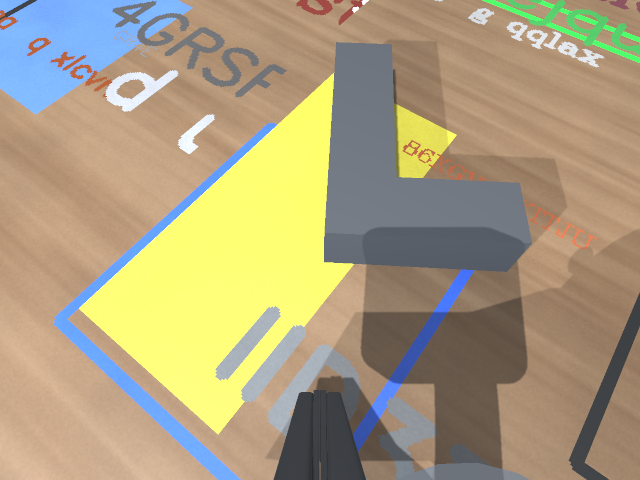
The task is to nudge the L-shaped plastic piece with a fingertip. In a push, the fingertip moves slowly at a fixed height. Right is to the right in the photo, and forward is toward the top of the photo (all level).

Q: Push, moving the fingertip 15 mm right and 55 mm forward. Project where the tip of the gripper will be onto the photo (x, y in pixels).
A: [371, 212]

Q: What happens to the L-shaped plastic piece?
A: It slides along with almost no turn.

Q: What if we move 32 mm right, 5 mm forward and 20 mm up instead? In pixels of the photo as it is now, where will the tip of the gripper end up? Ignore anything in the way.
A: [485, 370]
